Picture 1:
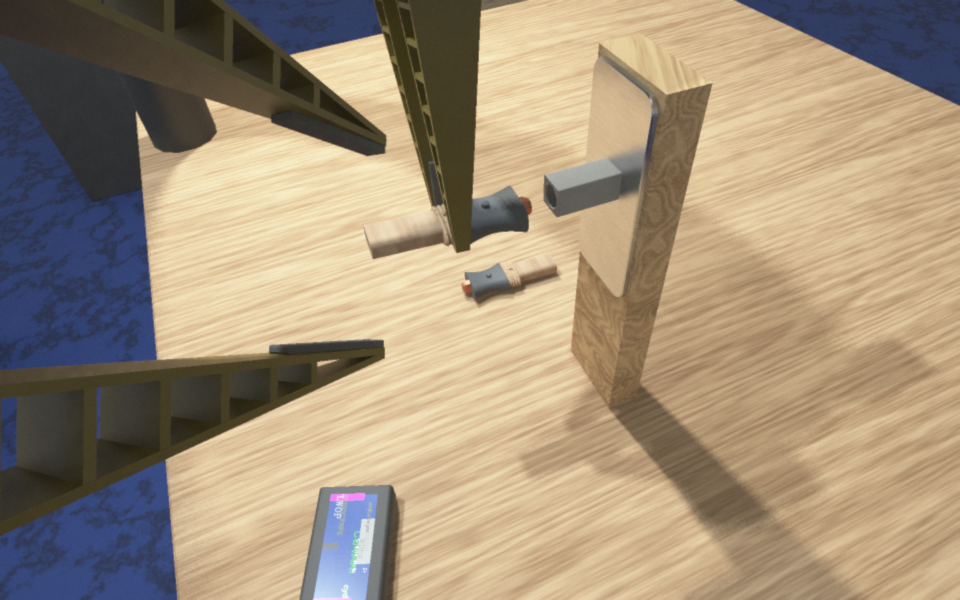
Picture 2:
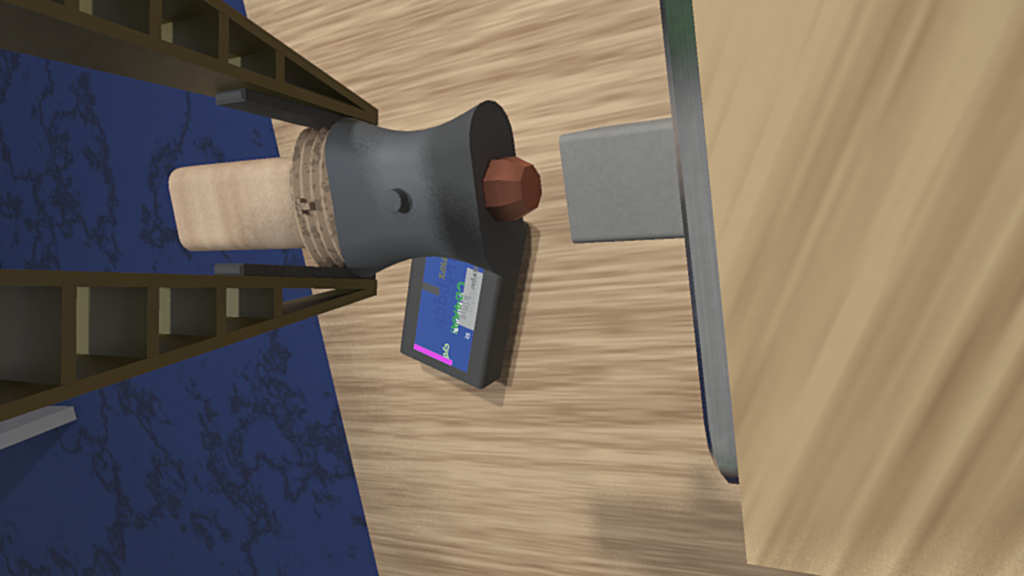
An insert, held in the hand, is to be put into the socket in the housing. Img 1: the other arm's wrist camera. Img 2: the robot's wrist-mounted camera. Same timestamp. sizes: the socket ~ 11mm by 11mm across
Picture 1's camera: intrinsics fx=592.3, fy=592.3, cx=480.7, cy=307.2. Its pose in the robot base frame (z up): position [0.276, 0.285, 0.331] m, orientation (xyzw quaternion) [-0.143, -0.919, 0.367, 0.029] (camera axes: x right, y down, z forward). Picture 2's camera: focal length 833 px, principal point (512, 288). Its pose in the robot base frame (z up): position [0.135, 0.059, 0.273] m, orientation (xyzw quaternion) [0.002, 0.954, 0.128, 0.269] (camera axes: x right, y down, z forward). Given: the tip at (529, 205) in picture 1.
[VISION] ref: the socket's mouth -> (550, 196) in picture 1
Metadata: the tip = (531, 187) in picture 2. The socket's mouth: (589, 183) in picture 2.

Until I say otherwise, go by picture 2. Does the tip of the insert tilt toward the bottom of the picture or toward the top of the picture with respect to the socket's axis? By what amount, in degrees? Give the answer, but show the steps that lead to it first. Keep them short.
Tip at (531, 187)
50 mm back along its center line: (290, 202)
If it were straight, that would be at (300, 209)
The difference has a component of 7.5 px toward the top of the picture
At about 5.46 px/mm, that's 7.5 / 5.46 = 1.4 mm
Its rear end leans asin(1.4 / 50) = 2° that way, so its tip points toward the bottom of the picture
So: 2 degrees down
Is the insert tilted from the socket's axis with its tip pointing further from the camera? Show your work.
Tip at (531, 187)
50 mm back along its center line: (290, 202)
If it were straight, that would be at (300, 209)
The difference has a component of 9.3 px nearer to the camera
At about 4.04 px/mm, that's 9.3 / 4.04 = 2.3 mm
Its rear end leans asin(2.3 / 50) = 3° that way, so its tip points further from the camera
So: yes
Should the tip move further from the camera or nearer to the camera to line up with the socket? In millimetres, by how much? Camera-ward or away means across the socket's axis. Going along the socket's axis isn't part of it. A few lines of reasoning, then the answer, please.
Picture 2: tip at (531, 187), socket at (589, 183)
Picture 1: tip at (529, 205), socket at (550, 196)
Let g be the gap along the axis, d the offset away from picture 2's camera, and s the offset downward in picture 2
s ≈ -0.2 mm
In picture 2 it looks 8.9 mm out along the axis: 0.89 g - 0.45 d = 8.9
In picture 1 it looks 1.5 mm across the axis (down is positive): 0.83 d + 0.56 s = 1.5
Solving: g = 11.0 mm, d = 1.9 mm
So: 1.9 mm nearer
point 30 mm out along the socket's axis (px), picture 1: (490, 213)
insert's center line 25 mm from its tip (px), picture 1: (478, 217)
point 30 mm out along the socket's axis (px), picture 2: (425, 198)
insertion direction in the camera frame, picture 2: [0.85, -0.02, -0.53]
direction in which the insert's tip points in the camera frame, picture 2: [0.87, 0.00, -0.49]
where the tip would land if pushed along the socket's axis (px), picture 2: (595, 181)
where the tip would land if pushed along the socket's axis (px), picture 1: (550, 199)
